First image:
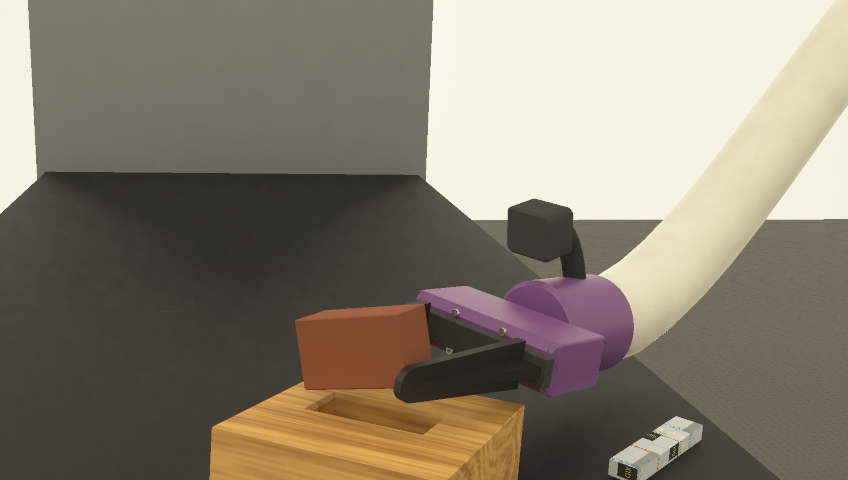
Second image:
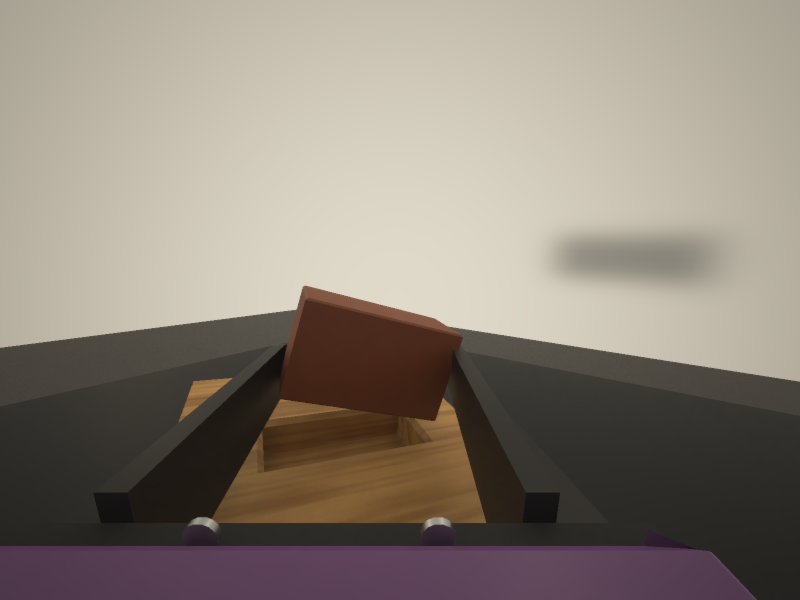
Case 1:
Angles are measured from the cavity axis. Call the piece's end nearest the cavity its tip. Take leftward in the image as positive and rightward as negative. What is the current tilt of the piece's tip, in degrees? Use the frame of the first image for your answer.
-12°
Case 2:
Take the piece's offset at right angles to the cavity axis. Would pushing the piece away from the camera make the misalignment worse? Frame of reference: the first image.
Yes
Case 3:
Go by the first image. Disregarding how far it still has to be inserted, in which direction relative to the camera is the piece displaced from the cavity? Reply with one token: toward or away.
away
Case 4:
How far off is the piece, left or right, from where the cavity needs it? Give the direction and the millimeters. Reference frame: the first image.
4.3 mm left
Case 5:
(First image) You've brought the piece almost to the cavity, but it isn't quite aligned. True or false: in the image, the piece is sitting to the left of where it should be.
True
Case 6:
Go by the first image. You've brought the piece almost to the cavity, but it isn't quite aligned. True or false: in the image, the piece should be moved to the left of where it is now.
False
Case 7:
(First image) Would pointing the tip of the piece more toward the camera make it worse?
Yes
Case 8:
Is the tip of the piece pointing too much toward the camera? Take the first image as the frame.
Yes
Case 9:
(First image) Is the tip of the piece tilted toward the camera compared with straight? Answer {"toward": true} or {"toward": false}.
{"toward": true}
